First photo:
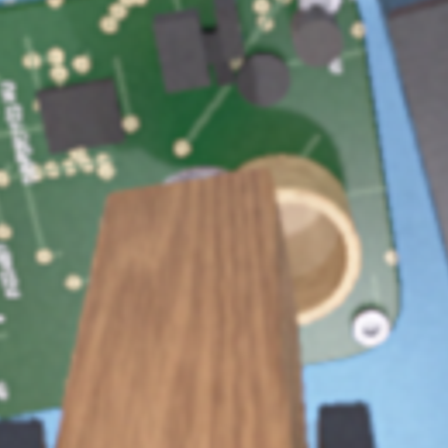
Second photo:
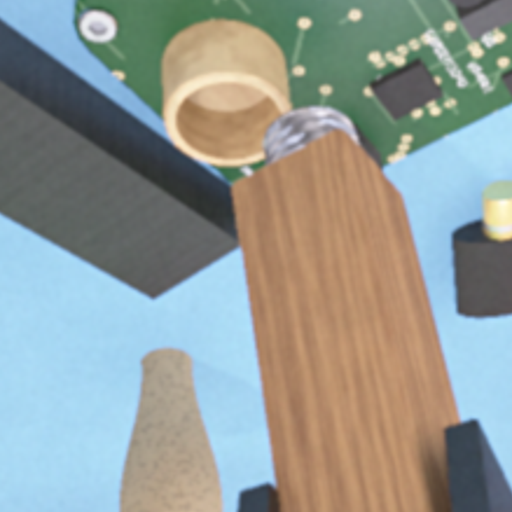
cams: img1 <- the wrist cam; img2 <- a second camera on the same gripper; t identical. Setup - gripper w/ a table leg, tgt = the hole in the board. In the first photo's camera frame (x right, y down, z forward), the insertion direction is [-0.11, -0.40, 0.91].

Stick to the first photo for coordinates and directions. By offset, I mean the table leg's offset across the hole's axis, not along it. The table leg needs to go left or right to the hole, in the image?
Right

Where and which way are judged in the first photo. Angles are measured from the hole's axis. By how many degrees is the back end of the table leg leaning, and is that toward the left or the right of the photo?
2°, toward the left.

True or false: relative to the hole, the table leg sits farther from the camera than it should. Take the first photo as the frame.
False

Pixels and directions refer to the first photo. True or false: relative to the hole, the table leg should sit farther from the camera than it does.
True

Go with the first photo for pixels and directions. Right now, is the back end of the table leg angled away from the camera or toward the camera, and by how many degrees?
Toward the camera, 2 degrees

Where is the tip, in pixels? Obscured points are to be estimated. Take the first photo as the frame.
[205, 221]

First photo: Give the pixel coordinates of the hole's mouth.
[286, 260]

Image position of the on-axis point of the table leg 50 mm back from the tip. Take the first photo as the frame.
[196, 400]

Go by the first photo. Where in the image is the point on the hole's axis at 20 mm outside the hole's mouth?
[296, 327]

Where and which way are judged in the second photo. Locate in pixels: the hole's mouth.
[229, 122]

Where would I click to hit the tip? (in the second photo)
[309, 139]

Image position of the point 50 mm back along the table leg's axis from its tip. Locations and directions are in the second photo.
[360, 388]

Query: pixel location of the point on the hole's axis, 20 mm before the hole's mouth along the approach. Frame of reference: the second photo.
[237, 212]

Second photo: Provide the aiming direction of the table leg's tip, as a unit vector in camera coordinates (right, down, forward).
[-0.25, -0.81, 0.54]

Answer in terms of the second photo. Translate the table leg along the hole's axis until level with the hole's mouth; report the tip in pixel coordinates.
[308, 129]

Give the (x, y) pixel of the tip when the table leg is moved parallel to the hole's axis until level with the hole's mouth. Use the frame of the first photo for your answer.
[205, 214]
